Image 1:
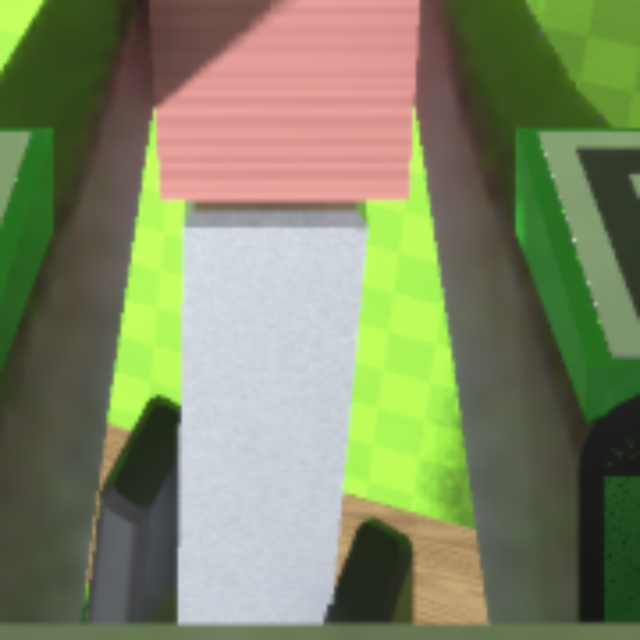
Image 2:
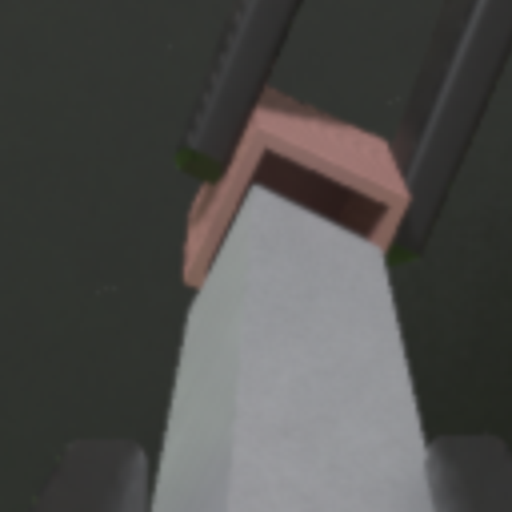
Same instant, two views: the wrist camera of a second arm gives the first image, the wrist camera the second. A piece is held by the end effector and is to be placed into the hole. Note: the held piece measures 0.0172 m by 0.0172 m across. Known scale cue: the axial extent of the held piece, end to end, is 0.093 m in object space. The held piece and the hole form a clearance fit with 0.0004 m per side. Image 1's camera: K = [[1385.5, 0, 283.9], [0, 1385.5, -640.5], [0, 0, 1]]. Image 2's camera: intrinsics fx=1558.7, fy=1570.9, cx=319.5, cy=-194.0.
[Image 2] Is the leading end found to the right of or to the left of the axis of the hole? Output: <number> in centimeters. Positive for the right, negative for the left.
-0.21
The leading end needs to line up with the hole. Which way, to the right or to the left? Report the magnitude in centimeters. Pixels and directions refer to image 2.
Right, 0.21 cm
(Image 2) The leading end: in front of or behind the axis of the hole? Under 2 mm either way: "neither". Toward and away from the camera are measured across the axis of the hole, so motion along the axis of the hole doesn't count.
neither
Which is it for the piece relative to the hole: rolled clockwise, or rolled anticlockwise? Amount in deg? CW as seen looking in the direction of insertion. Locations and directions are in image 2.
Clockwise, 1°
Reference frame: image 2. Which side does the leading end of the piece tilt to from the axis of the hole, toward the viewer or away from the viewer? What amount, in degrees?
Away, 1°
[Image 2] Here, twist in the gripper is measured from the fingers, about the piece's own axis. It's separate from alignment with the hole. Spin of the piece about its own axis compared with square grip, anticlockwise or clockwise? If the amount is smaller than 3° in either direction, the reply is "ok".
Clockwise
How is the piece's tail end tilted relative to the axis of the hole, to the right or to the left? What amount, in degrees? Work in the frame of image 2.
Left, 2°
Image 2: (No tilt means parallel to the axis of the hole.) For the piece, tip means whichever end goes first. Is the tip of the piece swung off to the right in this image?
Yes.
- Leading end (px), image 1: (274, 136)
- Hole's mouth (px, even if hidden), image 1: (284, 89)
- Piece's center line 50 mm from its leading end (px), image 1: (258, 442)
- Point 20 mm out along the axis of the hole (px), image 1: (284, 231)
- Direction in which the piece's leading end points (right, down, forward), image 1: [0.04, -0.91, -0.40]
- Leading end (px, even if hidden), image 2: (285, 278)
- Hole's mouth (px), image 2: (297, 240)
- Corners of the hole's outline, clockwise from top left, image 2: (264, 146), (390, 206), (329, 333), (203, 274)
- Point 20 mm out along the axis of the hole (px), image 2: (304, 291)
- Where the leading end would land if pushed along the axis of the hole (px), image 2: (282, 254)
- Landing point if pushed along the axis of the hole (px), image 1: (274, 67)
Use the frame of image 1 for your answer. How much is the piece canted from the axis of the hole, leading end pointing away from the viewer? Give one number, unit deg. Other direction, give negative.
0
